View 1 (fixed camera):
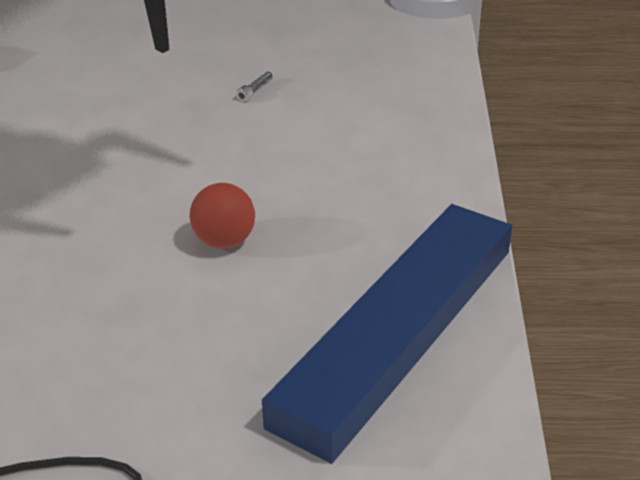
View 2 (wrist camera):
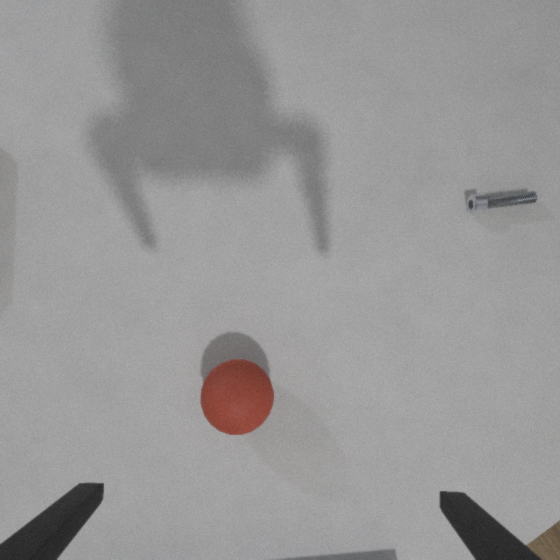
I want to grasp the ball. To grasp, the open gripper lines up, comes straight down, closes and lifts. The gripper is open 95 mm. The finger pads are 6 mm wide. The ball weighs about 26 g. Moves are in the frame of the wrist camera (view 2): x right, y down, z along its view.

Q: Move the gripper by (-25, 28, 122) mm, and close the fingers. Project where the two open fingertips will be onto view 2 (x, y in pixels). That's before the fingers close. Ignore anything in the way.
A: (150, 431) and (315, 435)

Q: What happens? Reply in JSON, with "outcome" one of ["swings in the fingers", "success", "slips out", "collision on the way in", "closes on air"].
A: {"outcome": "slips out"}

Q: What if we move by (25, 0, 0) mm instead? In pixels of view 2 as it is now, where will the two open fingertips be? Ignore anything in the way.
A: (192, 491) and (527, 499)

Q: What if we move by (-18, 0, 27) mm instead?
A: (84, 452) and (357, 458)

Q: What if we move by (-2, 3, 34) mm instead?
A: (138, 453) and (399, 459)
